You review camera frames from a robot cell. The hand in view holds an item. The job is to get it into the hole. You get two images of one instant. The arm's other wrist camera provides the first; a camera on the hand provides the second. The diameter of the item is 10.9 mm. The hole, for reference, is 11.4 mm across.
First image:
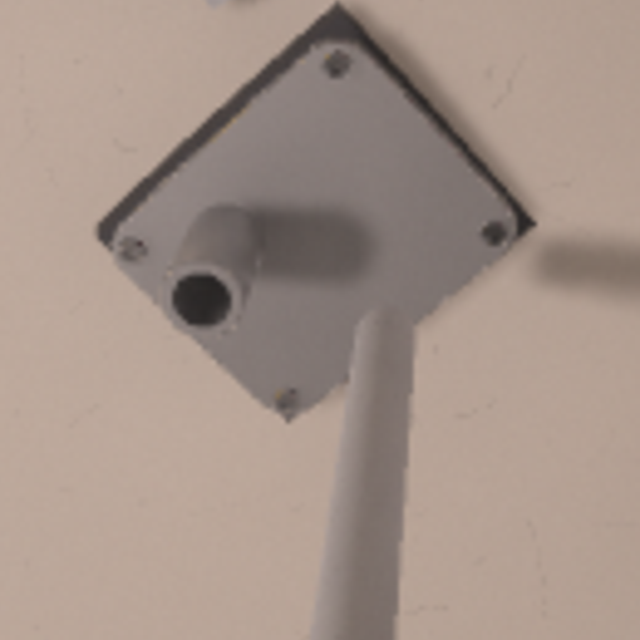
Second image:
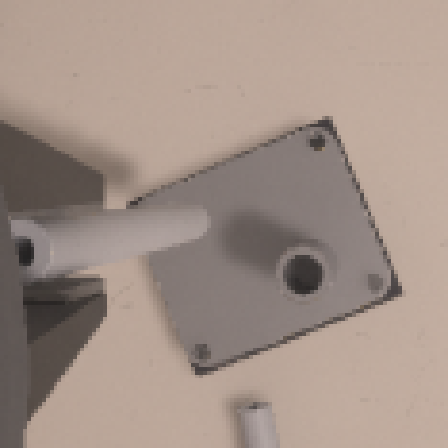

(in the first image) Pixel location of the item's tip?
(386, 333)

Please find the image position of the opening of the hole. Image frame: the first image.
(201, 300)

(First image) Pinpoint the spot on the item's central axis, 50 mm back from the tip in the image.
(370, 476)

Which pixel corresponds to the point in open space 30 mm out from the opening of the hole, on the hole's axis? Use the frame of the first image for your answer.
(171, 373)

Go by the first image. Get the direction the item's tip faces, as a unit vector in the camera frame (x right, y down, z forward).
[0.01, -0.50, 0.87]

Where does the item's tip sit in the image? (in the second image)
(189, 221)

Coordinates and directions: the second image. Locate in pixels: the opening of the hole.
(303, 274)

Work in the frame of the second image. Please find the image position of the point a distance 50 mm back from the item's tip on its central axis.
(147, 228)

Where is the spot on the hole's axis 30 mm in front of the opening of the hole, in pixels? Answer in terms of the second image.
(292, 284)

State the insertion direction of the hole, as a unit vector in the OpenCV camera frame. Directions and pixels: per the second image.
[0.16, 0.00, 0.99]

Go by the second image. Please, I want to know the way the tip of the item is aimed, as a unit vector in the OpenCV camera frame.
[0.16, 0.00, 0.99]

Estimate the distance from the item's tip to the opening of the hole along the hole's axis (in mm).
5.8 mm

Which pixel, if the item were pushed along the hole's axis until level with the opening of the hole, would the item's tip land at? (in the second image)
(193, 220)

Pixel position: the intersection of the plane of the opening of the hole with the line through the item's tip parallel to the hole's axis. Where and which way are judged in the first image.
(387, 320)

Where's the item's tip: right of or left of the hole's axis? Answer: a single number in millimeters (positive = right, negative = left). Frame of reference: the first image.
34.6

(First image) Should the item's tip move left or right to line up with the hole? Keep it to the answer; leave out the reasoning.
Left
